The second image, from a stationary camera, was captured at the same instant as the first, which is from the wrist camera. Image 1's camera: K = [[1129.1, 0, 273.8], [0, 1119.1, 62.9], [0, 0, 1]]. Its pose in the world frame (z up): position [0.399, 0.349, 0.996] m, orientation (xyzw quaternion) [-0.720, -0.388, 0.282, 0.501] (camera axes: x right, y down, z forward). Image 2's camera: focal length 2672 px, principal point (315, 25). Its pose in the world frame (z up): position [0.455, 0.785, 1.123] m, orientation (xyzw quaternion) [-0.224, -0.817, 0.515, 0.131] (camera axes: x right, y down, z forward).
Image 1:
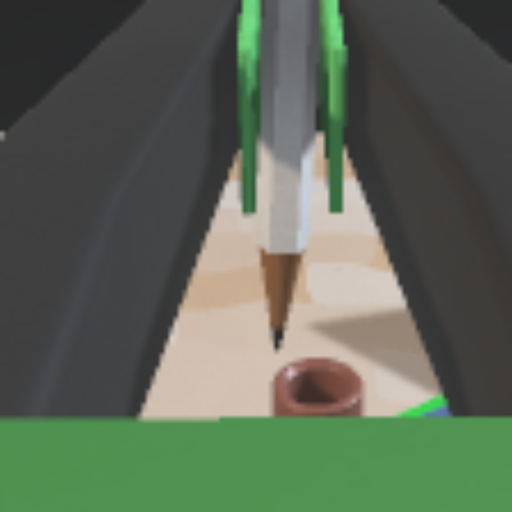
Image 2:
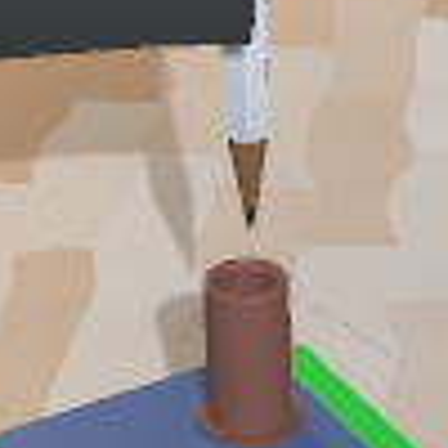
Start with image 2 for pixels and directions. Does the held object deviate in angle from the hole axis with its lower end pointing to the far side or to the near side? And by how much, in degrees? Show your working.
If it were straight, the held object would be seen about 60° from end-on
It's seen about 57° from end-on
Its back end leans 60 - 57 = 3° to the near side, so its lower end points to the far side
Answer: far side, 3°

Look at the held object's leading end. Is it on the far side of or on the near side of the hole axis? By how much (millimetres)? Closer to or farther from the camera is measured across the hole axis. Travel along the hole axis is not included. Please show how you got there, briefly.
Image 2: lower end at (250, 228), hole at (246, 278)
Image 1: lower end at (277, 349), hole at (317, 382)
Let g be the gap along the axis, d the offset away from image 2's camera, and s the offset to the right in image 2
s ≈ 1.1 mm
In image 2 it looks 8.5 mm out along the axis: 0.86 g + 0.52 d = 8.5
In image 1 it looks -6.5 mm across the axis (right is positive): -0.99 d - 0.12 s = -6.5
Solving: g = 6.0 mm, d = 6.4 mm
Answer: far side, 6.4 mm

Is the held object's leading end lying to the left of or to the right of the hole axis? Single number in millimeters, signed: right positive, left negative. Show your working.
Lower end at (250, 228), hole at (246, 278)
Gap along the axis ≈ 6.1 mm
Pushed straight in, it lands at (251, 258)
Its miss has a component of 6.3 px right
Scale that way ≈ 5.81 px/mm
Offset = 6.3 / 5.81 = 1.1 mm
Answer: 1.1

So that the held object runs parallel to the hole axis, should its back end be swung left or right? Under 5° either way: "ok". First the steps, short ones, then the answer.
Lower end at (250, 228)
30 mm back along its center line: (245, 77)
If it were straight, that would be at (245, 72)
The difference has a component of 0.3 px left
At about 5.99 px/mm, that's 0.3 / 5.99 = 0.1 mm
Its back end leans asin(0.1 / 30) = 0° that way
Answer: ok
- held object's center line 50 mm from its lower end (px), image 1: (289, 57)
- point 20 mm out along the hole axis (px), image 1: (317, 275)
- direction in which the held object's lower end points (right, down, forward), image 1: [-0.04, 0.94, 0.34]
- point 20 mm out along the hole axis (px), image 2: (242, 175)
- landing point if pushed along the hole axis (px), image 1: (277, 381)

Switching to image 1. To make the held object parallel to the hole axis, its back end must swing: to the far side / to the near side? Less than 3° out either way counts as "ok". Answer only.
ok

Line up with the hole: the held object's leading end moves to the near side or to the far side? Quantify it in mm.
near side, 0.5 mm
